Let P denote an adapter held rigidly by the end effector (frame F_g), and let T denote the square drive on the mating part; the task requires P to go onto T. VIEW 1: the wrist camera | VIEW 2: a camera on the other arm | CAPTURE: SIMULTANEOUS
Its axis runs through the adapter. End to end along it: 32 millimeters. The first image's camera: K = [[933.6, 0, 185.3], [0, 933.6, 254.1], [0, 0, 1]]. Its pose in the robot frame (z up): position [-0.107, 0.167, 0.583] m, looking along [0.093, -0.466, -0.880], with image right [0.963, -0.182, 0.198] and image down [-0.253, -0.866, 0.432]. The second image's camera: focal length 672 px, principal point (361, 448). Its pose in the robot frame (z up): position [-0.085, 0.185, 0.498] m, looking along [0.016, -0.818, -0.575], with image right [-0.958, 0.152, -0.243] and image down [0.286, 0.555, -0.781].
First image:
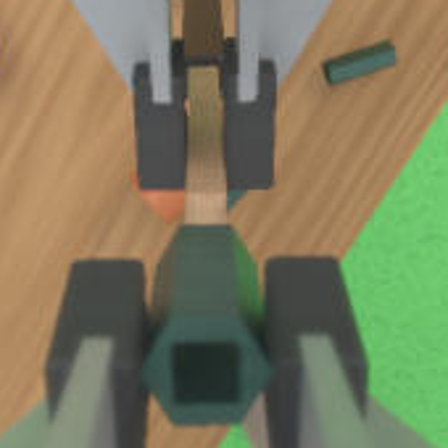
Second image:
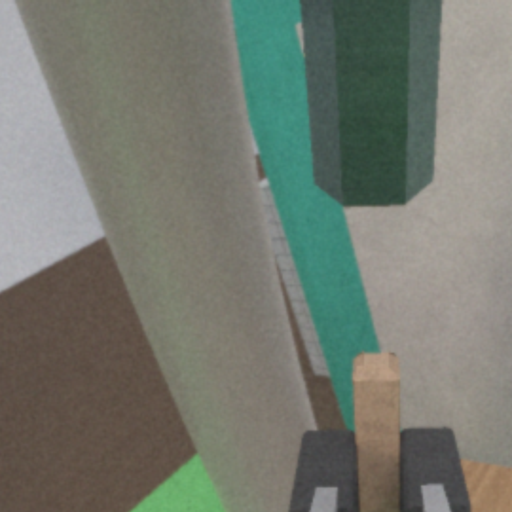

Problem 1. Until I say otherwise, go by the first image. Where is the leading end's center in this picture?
(206, 265)
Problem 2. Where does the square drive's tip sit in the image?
(206, 216)
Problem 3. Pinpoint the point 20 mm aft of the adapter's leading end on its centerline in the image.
(206, 325)
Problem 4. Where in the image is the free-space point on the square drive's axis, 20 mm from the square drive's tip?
(207, 279)
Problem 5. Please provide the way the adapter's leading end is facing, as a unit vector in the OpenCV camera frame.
[0.02, -0.32, 0.95]
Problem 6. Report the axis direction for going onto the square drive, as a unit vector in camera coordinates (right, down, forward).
[0.01, -0.46, 0.89]
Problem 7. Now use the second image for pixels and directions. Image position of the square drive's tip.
(376, 359)
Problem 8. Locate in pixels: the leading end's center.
(373, 184)
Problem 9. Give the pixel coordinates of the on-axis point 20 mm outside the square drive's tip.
(372, 208)
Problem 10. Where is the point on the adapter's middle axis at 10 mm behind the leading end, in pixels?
(372, 85)
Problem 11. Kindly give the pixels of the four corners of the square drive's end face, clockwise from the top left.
(357, 350), (394, 349), (395, 367), (356, 368)
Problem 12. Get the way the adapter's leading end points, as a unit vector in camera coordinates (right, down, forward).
[0.03, 0.71, 0.70]
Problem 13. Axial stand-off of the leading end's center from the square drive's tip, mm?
23.8 mm
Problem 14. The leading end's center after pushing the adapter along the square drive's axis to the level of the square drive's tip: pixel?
(377, 374)
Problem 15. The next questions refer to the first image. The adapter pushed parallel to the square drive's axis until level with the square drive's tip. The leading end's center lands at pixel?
(205, 191)
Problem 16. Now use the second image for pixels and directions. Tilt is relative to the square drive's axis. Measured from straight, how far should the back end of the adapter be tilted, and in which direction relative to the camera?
9°, away from the camera
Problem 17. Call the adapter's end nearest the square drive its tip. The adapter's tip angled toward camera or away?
away
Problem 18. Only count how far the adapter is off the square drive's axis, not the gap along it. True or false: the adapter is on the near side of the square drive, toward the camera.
True
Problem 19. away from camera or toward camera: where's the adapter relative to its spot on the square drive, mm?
toward camera, 4.2 mm
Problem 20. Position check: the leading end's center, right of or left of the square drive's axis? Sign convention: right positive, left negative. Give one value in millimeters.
0.2
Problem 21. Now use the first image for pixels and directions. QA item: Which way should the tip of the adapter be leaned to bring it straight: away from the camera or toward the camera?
The tip should be leaned 9° toward the camera.
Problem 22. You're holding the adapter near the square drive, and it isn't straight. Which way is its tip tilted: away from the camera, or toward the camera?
away
